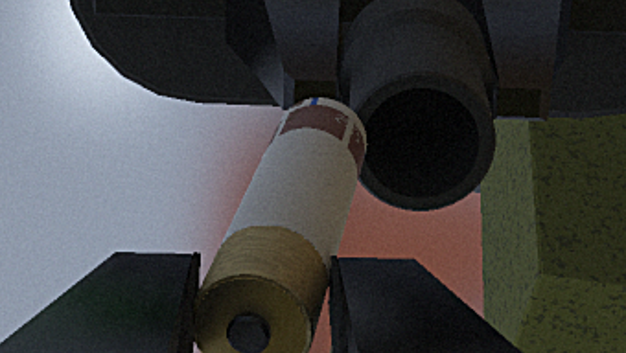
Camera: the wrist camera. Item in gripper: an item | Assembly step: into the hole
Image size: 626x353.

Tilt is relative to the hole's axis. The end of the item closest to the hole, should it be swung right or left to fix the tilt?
It should be swung left.
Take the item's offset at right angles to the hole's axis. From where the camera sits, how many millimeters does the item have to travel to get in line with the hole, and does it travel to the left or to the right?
11 mm, to the right
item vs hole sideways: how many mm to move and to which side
11 mm, right
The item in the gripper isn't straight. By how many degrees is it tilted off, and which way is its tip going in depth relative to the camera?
2°, tip toward the camera
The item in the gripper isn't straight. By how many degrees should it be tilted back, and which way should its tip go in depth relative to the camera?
2°, tip away from the camera
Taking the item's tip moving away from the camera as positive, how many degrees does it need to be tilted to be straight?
2°
